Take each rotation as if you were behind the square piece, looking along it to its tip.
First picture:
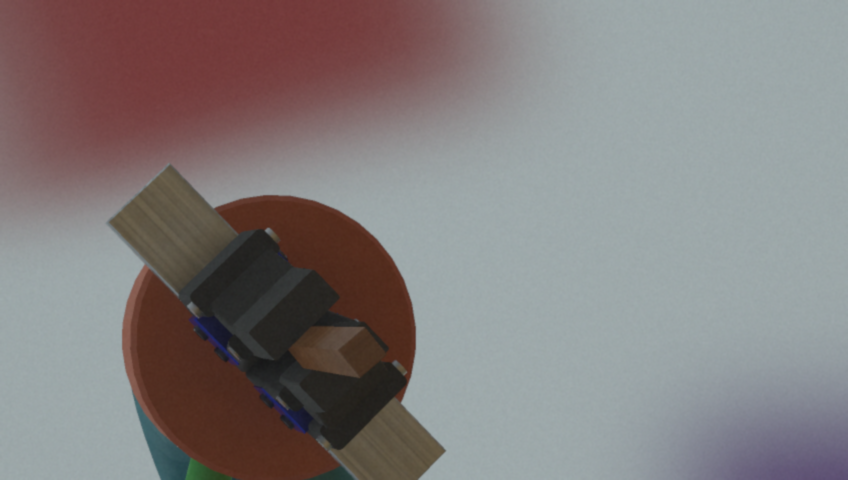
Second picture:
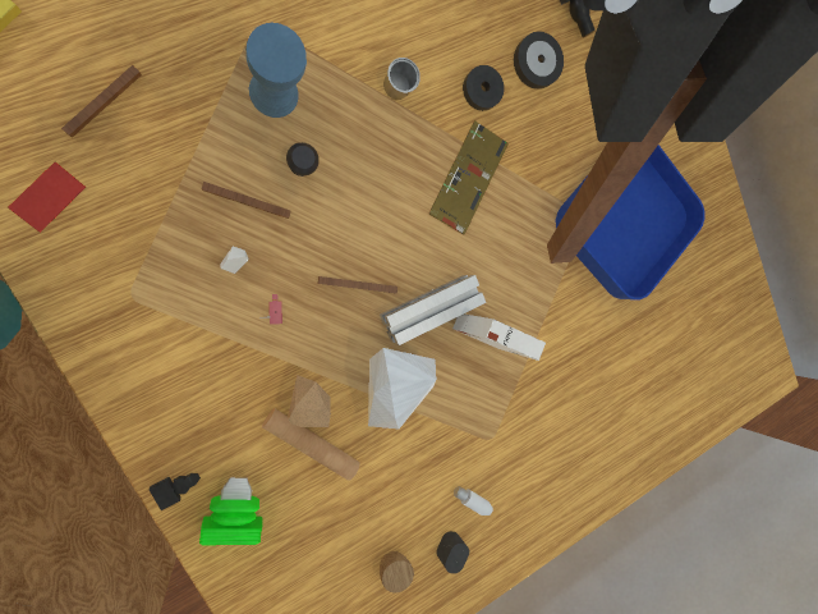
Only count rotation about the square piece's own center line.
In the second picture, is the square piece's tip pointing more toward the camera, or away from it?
Away

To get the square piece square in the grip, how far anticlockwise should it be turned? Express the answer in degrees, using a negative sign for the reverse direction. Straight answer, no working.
-4.8

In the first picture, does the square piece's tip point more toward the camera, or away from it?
Toward
